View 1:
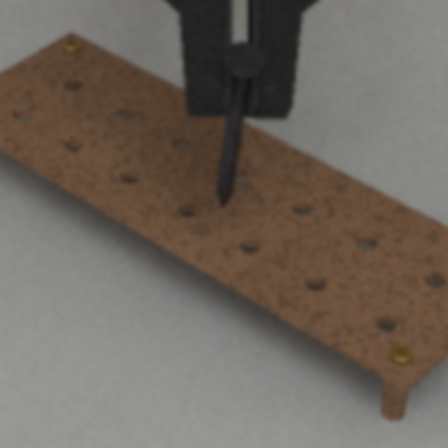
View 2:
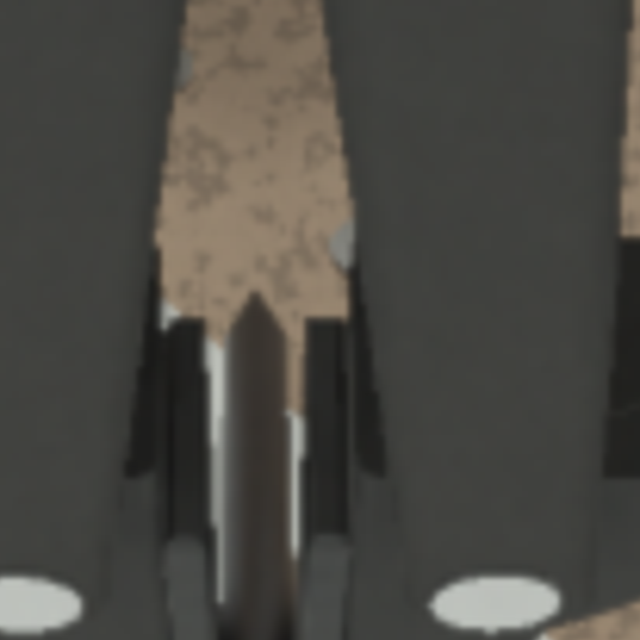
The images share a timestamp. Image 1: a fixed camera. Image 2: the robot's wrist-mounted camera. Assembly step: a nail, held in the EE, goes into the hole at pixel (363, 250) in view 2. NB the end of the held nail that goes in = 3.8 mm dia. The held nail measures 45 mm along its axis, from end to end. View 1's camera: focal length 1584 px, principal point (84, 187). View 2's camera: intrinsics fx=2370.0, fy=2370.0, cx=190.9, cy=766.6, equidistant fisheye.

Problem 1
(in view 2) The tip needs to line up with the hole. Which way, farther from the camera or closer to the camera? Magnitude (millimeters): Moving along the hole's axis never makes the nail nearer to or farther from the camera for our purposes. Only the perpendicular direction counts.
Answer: 0.1 mm farther
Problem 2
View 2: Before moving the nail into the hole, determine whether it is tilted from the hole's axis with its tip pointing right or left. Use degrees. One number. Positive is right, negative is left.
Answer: -3.3
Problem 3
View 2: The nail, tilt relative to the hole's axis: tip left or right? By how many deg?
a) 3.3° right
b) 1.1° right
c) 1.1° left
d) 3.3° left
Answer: d
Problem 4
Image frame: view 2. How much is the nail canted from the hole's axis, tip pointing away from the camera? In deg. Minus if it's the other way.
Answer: -12.6
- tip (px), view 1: (222, 207)
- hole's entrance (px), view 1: (250, 246)
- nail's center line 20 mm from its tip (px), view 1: (231, 145)
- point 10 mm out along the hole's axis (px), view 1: (252, 209)
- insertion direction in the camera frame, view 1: [0.02, 0.78, 0.62]
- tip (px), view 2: (255, 293)
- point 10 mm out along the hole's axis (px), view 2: (363, 301)
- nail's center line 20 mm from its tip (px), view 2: (256, 491)
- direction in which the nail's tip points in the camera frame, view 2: [0.02, -0.68, 0.73]
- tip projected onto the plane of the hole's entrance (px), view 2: (262, 241)
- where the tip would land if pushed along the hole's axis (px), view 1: (220, 244)
